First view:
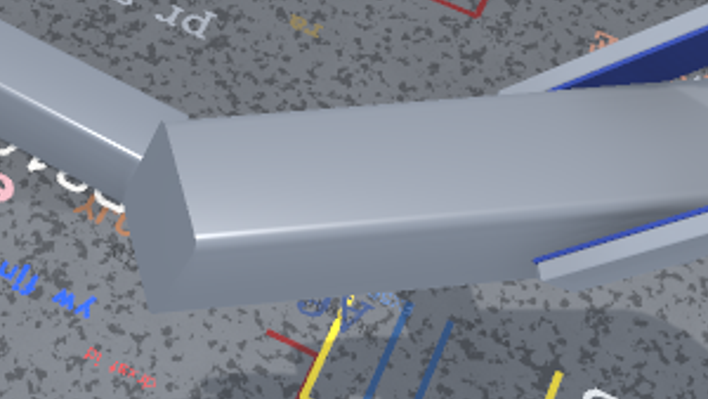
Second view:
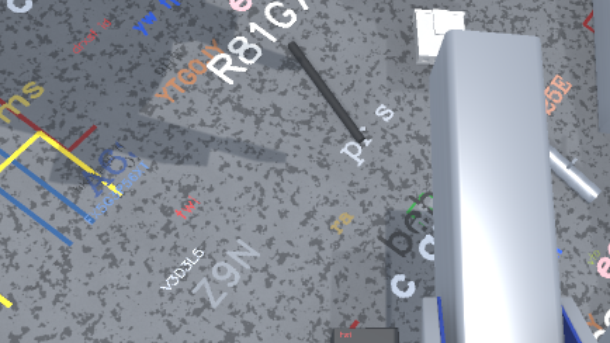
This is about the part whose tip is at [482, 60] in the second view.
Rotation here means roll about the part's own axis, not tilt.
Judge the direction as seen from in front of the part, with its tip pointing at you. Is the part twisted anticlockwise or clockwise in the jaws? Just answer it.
Anticlockwise

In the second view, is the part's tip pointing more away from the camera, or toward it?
Away

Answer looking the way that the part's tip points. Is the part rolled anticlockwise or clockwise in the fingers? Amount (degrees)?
Clockwise, 10°

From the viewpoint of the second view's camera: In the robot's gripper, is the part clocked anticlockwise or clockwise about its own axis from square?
Clockwise

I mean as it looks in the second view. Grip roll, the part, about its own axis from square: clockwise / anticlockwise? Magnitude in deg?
Clockwise, 10°
